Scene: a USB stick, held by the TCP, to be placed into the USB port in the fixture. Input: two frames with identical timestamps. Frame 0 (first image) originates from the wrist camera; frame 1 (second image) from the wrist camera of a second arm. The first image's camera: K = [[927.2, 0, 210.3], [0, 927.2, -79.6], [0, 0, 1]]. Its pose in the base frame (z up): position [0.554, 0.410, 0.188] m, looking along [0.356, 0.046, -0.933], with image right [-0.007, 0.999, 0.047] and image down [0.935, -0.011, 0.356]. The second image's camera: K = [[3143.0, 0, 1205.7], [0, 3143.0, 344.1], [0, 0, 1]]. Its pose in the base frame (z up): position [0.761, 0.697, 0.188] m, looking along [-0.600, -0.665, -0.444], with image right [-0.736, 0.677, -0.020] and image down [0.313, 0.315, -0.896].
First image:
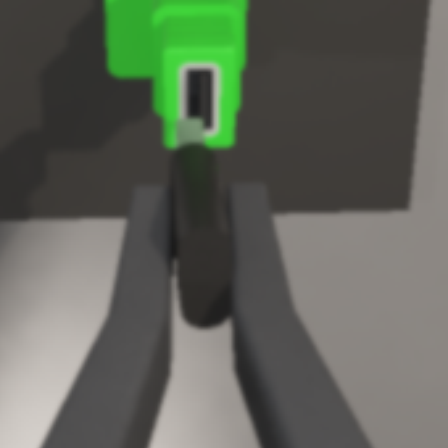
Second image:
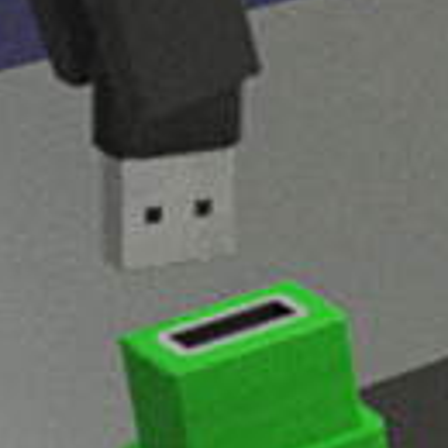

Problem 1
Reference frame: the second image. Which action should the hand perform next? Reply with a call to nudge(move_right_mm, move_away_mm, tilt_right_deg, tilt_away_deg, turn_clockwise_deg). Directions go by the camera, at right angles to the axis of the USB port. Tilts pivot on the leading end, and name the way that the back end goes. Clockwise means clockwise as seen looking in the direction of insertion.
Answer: nudge(5.1, 0.0, -10, -2, 1)
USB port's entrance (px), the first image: [199, 100]
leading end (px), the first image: [189, 151]
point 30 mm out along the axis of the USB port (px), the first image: [206, 212]
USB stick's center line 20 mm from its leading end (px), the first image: [197, 212]
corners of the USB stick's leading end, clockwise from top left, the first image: [174, 118], [201, 117], [203, 184], [176, 186]
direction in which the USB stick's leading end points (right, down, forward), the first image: [-0.08, -0.19, 0.98]
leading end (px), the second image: [167, 257]
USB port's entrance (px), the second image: [232, 324]
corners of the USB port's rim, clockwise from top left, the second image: [165, 336], [276, 299], [299, 313], [187, 351]
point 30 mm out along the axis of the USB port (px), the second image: [184, 49]
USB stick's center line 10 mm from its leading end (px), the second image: [168, 163]
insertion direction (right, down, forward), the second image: [0.02, 0.90, 0.44]
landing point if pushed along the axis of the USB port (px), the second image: [180, 332]
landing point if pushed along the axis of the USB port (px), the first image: [187, 123]
